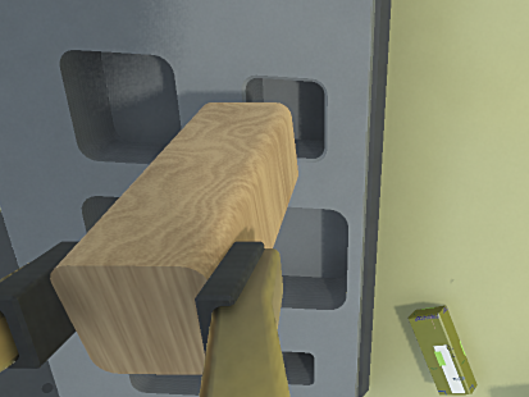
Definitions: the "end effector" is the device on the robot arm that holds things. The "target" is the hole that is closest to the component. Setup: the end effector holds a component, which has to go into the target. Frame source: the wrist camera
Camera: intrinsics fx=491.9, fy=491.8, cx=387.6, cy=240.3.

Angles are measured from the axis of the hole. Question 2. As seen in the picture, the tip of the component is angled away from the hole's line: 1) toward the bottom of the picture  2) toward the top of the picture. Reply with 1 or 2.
2
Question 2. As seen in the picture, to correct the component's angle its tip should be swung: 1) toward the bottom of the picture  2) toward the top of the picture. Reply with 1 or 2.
1
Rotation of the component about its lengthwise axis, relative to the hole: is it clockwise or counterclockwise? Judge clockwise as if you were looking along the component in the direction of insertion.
Counterclockwise
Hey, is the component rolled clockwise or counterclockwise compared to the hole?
Counterclockwise
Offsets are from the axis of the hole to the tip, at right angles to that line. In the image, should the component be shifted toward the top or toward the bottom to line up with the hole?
Toward the top
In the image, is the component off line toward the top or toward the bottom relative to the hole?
Toward the bottom
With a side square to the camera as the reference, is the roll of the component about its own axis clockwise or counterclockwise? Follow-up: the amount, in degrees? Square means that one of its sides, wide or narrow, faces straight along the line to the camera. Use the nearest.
Counterclockwise, 35°
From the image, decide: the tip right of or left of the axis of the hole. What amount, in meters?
Left, 0.0048 m
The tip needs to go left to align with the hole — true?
No
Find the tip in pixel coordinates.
(251, 145)
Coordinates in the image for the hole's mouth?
(285, 120)
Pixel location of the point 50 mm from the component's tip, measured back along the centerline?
(188, 254)
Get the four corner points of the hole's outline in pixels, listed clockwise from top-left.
(243, 77), (324, 82), (324, 160), (248, 155)
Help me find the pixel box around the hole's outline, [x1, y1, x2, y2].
[243, 77, 324, 160]
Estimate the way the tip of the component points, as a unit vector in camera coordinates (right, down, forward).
[0.02, -0.58, 0.82]
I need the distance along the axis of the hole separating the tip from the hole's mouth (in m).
0.0245 m
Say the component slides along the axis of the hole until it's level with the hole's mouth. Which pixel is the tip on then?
(270, 124)
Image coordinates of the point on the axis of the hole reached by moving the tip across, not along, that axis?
(268, 140)
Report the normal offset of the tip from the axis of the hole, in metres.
0.0050 m
